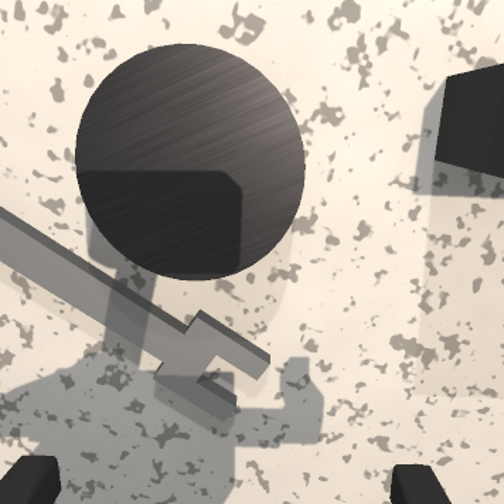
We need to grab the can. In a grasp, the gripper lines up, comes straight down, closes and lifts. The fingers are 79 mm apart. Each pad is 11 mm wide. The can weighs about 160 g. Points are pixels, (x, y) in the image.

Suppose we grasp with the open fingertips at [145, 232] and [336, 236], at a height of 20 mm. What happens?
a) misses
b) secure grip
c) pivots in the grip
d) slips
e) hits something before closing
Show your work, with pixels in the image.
Way in: a finger hits the can at [114, 227].
Answer: e
